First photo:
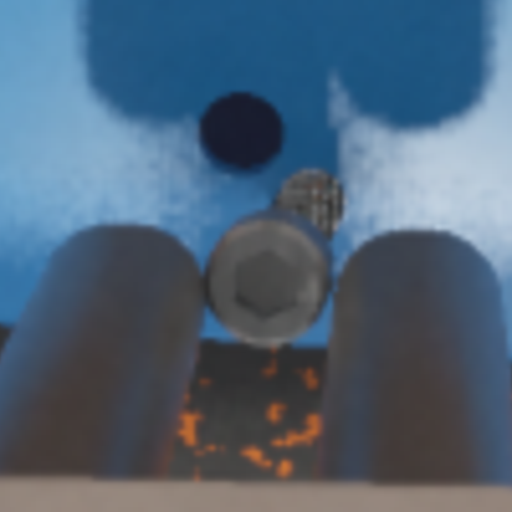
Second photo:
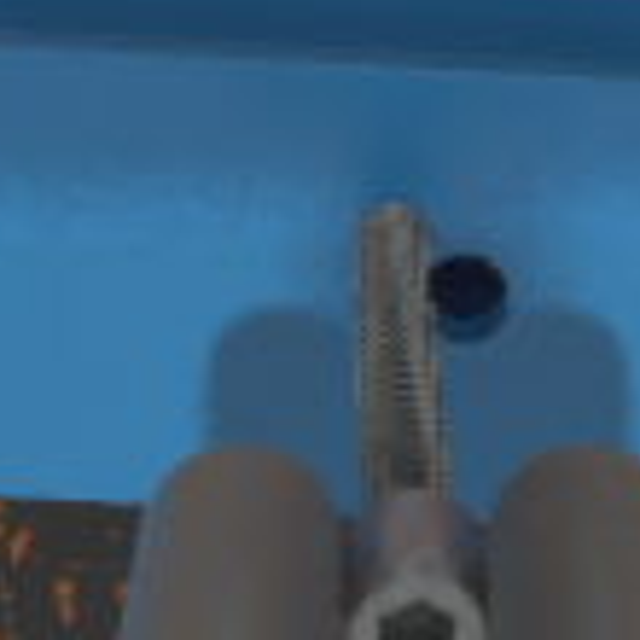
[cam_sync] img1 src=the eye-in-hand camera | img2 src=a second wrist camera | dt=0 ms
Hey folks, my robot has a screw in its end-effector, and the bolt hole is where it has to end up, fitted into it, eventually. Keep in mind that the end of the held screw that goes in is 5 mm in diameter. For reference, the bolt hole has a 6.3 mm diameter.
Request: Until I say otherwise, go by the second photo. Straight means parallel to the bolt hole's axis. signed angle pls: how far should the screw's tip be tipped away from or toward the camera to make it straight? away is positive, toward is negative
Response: +5.3°

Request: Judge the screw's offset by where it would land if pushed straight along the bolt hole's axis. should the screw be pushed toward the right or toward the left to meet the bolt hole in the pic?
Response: toward the right

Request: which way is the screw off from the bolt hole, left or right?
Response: left

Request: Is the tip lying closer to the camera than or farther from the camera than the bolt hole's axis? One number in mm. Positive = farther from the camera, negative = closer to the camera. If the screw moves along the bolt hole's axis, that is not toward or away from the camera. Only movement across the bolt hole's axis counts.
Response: -5

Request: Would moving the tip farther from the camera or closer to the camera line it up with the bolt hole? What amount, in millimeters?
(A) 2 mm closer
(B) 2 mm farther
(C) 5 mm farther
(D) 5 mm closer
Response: C

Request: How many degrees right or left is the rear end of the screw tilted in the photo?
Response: 3.9° right.

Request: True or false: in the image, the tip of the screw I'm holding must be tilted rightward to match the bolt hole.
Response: True

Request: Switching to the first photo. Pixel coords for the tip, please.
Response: (313, 201)

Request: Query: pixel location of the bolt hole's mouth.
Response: (241, 134)

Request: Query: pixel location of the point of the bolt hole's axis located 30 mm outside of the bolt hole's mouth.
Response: (206, 260)

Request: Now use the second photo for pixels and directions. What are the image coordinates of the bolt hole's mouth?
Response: (464, 299)

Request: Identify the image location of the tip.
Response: (388, 234)

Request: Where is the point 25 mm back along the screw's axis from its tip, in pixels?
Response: (413, 594)

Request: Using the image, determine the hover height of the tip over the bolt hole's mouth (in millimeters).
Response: 0 mm

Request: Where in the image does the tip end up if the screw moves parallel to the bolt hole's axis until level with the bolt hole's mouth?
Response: (388, 230)

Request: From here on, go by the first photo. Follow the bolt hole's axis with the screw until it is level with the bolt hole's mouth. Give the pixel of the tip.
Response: (313, 200)

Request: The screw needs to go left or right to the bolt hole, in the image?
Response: Left

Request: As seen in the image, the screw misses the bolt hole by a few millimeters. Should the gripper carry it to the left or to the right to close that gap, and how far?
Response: To the left, 6 mm
